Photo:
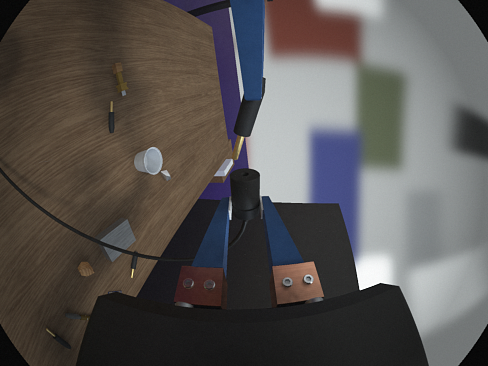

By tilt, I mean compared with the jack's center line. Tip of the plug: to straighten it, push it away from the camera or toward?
Toward
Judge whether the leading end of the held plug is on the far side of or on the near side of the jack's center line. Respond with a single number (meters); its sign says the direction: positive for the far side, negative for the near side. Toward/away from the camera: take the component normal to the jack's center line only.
+0.0088
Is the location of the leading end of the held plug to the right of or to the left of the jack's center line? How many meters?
left, 0.0058 m
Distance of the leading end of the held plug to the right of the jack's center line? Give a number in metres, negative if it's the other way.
-0.0058
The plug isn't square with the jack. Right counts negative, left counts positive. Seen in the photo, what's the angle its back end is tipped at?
-16°
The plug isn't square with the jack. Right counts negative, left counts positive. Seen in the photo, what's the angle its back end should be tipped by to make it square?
16°
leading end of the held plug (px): (234, 158)
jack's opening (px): (244, 174)
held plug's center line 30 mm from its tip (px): (247, 113)
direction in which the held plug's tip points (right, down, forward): [-0.26, 0.72, 0.64]
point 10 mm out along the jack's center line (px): (244, 158)
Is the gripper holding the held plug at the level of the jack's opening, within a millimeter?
no
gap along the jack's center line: 0.0065 m
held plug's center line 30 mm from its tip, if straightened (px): (232, 108)
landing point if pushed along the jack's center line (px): (234, 168)
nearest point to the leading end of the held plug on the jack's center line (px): (244, 163)
